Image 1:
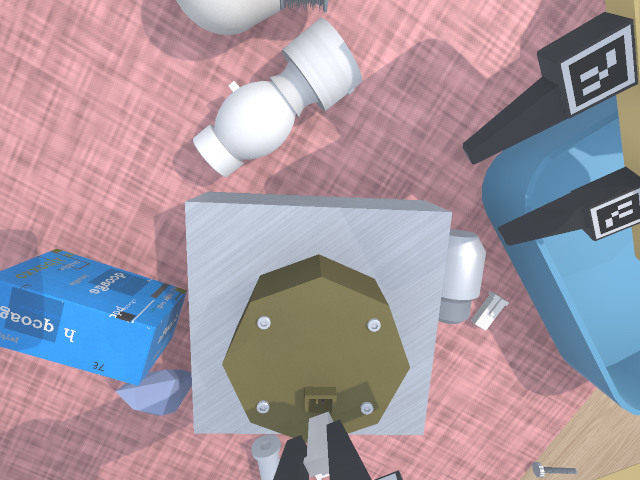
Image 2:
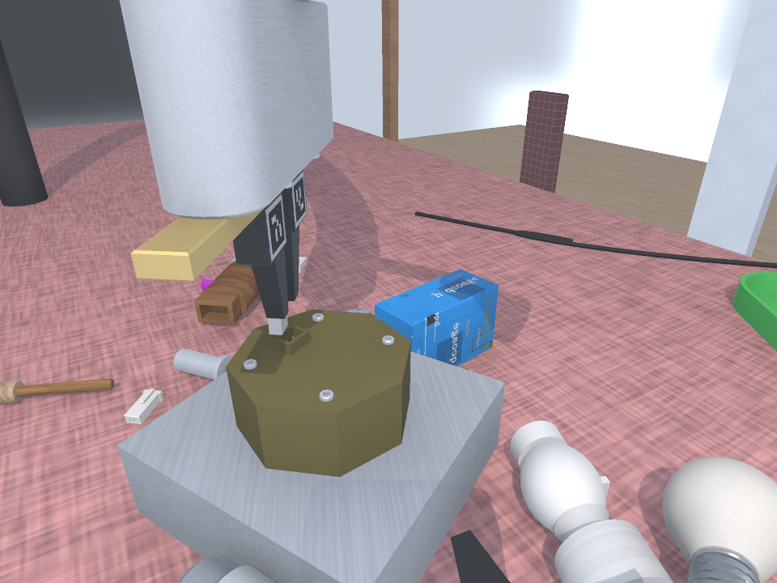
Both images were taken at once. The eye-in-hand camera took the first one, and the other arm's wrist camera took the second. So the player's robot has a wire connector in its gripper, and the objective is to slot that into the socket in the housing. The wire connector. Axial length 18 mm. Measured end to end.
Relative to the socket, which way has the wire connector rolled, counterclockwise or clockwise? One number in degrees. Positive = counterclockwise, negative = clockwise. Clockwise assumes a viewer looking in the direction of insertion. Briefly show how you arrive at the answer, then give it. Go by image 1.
Across its tip, its midline runs from (311,423) to (331,416)
Matched to the socket, that would run from (310,419) to (331,420)
So it's rolled about 26° counterclockwise
Answer: 26
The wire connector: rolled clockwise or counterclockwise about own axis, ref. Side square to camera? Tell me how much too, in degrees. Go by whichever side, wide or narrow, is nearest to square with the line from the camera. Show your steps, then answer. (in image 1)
Across its tip, its midline runs from (311,423) to (331,416)
Square to the camera, that would run from (310,419) to (331,420)
So it's rolled about 24° counterclockwise
Answer: 24° counterclockwise
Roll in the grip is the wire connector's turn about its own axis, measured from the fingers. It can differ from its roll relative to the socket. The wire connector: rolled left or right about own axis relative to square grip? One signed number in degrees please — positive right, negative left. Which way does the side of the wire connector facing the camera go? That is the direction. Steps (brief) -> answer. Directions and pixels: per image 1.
Across its tip, its midline runs from (311,423) to (331,416)
Square in the fingers, that would run from (311,423) to (331,416)
So it's rolled about 0°
Answer: 0
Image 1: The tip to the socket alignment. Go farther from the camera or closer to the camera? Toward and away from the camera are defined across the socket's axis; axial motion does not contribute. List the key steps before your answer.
Image 1: tip at (321,419), socket at (320,405)
Image 2: tip at (278,330), socket at (291,334)
Let g be the gap along the axis, d the offset away from image 1's camera, and s the offset to the right in image 1
s ≈ 0.1 mm
In image 1 it looks 4.2 mm out along the axis: 0.62 g + 0.78 d = 4.2
In image 2 it looks -4.0 mm across the axis (right is positive): -0.78 d - 0.62 s = -4.0
Solving: g = 0.4 mm, d = 5.0 mm
Answer: closer
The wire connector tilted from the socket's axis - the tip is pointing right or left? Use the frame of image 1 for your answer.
right
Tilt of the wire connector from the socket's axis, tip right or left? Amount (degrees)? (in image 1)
3° right
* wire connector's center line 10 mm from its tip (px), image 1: (321,443)
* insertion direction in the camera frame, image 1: [-0.04, -0.23, 0.97]
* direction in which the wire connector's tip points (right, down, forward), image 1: [0.01, -0.23, 0.97]
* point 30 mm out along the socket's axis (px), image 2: (282,253)
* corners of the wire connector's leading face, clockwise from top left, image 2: (275,325), (287,326), (282,335), (269,334)
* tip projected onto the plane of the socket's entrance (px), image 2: (278,331)
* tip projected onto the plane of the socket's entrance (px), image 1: (321,419)
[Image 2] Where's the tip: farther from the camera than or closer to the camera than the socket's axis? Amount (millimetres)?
3.1 mm farther
